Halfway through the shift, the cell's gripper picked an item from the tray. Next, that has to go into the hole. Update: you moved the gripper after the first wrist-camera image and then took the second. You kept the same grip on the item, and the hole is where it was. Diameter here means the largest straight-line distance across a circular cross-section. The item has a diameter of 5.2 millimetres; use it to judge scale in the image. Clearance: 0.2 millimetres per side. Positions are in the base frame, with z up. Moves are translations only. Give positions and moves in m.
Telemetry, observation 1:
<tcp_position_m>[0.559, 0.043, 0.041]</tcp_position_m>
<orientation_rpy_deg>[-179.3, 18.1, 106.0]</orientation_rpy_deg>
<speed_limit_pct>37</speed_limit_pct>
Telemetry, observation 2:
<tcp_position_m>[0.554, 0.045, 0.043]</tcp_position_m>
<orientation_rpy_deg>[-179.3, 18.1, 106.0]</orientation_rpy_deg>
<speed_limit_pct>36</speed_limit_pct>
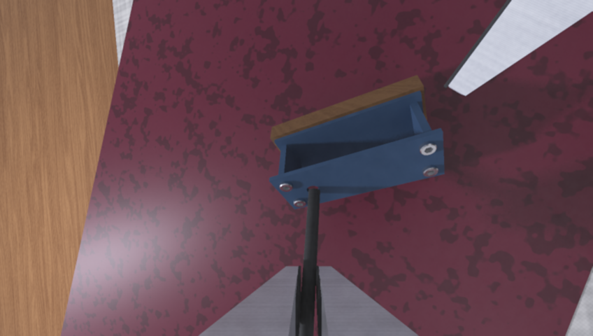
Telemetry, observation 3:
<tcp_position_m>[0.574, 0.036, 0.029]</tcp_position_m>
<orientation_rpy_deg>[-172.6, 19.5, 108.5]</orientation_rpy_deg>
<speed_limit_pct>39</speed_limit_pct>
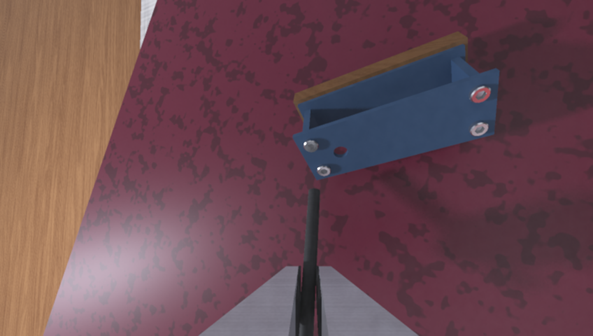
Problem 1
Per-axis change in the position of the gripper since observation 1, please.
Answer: [0.015, -0.007, -0.012]
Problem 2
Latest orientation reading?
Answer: [-172.6, 19.5, 108.5]
